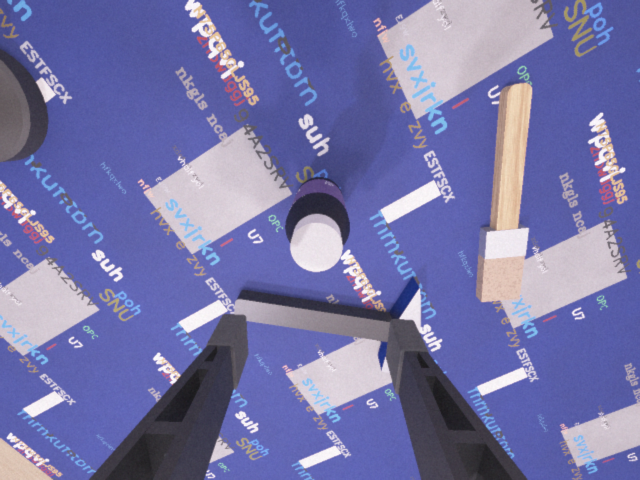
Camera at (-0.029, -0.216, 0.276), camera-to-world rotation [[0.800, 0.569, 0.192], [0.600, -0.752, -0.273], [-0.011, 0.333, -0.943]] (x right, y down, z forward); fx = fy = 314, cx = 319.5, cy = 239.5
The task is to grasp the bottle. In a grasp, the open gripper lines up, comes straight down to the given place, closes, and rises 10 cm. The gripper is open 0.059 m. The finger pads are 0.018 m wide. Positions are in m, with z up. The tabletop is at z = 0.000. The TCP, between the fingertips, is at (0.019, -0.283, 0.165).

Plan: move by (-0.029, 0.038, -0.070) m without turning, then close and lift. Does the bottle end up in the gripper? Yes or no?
No
